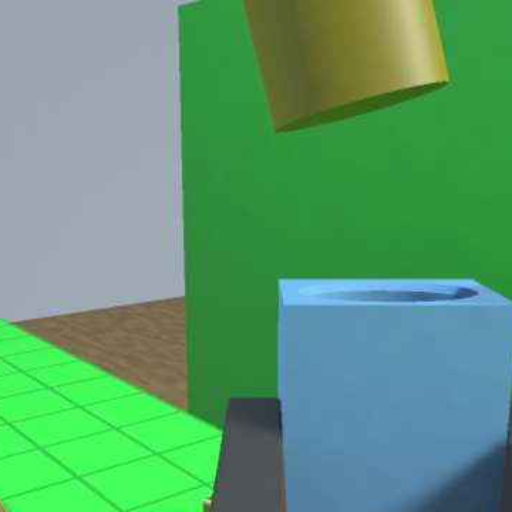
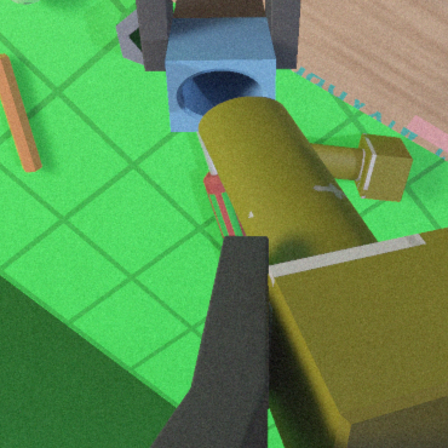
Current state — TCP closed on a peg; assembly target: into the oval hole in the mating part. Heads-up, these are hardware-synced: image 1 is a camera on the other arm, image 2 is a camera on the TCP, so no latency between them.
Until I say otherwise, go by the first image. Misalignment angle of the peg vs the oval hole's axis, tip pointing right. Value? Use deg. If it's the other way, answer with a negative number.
15
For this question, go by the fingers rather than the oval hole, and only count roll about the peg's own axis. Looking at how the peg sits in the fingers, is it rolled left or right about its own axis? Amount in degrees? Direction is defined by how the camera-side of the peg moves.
1° left
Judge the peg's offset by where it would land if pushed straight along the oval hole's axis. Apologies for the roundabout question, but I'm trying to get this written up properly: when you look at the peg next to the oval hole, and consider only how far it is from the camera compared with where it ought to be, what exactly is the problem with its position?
It's too close to the camera
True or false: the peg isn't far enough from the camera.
True
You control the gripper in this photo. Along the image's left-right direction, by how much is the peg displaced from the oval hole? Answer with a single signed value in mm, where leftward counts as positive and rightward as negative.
+4.0 mm
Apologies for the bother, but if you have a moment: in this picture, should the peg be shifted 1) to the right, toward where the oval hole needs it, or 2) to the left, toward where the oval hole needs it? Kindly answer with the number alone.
1
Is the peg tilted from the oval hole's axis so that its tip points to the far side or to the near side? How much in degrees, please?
4° to the near side
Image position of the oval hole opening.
[387, 291]
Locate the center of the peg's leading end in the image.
[360, 107]
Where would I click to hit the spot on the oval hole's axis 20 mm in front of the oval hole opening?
[394, 125]
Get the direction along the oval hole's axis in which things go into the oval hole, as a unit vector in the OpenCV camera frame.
[0.00, 0.97, 0.26]
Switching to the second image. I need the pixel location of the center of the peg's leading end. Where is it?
[243, 122]
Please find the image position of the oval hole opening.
[222, 96]
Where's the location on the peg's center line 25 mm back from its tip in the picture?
[281, 188]
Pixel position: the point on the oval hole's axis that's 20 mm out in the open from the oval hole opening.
[222, 132]
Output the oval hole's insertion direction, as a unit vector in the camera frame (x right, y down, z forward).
[-0.08, -0.55, 0.83]
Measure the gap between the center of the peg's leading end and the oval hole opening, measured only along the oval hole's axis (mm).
21.8
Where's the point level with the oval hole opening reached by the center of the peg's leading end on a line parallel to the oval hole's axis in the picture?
[240, 84]
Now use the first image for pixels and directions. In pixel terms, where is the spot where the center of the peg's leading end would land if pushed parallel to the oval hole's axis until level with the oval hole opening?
[354, 295]
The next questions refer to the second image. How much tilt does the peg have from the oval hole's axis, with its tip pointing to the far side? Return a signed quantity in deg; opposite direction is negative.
-7
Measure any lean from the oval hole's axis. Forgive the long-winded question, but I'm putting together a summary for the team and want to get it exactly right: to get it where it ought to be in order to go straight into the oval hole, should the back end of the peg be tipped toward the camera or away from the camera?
Toward
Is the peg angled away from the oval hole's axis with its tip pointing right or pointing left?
left
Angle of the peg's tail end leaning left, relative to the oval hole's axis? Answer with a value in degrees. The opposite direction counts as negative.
-15
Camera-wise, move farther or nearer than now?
Farther
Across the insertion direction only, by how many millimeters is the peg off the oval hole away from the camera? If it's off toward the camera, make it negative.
-3.1 mm
